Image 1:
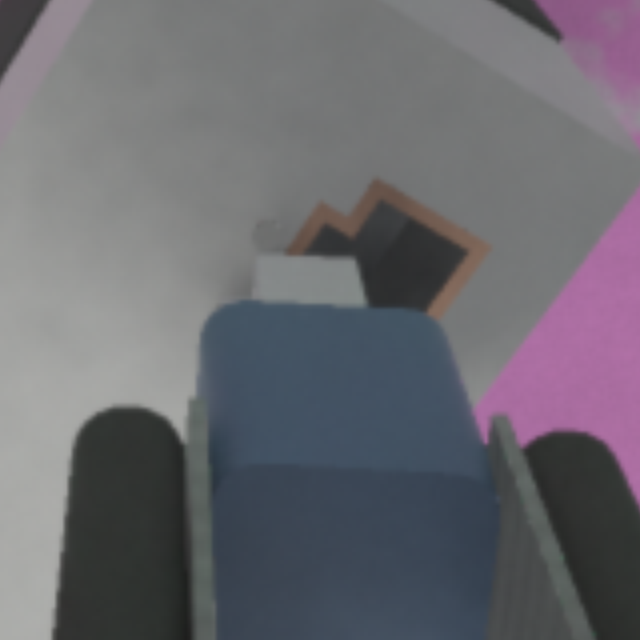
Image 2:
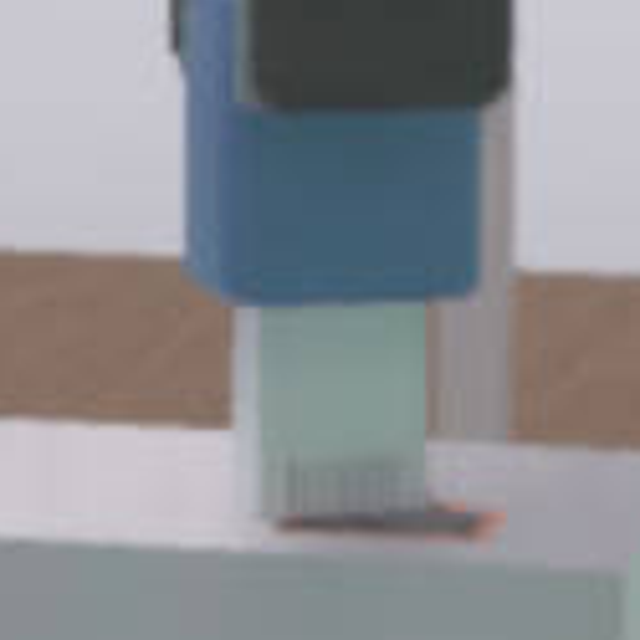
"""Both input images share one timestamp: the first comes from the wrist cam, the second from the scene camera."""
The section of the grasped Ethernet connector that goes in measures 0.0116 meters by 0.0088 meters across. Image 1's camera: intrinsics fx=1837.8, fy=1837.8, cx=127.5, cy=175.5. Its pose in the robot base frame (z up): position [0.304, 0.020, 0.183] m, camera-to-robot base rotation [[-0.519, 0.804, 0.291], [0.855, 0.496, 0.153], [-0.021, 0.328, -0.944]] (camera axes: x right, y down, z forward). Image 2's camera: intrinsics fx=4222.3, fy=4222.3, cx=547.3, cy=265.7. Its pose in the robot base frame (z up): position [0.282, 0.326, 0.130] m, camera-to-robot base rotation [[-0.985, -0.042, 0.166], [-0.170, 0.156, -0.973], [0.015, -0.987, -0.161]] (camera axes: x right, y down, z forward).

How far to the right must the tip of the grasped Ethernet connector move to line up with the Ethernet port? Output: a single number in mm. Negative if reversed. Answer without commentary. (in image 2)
4.2

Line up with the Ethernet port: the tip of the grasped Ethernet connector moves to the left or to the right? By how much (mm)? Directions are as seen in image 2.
4.2 mm right

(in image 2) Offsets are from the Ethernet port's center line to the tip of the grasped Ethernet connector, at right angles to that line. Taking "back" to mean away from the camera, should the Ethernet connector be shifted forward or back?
forward

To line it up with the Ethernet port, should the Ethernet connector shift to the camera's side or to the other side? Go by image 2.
the camera's side

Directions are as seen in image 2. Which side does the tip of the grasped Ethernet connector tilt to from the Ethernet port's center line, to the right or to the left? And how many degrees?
0°

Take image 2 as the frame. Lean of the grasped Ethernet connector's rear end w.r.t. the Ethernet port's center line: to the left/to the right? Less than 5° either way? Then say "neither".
neither

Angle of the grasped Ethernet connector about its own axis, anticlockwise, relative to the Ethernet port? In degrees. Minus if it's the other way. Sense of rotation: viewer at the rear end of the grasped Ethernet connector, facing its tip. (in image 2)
28
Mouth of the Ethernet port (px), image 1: (374, 296)
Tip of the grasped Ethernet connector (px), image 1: (298, 334)
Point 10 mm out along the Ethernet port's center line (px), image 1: (391, 359)
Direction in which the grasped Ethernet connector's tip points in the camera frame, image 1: [0.02, -0.33, 0.94]
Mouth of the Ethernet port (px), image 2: (392, 521)
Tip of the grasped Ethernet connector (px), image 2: (329, 506)
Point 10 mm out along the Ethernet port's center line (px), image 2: (393, 373)
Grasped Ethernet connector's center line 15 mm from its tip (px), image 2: (331, 286)
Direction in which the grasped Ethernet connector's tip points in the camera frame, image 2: [-0.02, 0.99, 0.16]
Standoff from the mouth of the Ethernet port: 0.2 mm
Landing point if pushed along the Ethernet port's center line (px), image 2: (329, 508)
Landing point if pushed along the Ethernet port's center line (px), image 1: (297, 333)
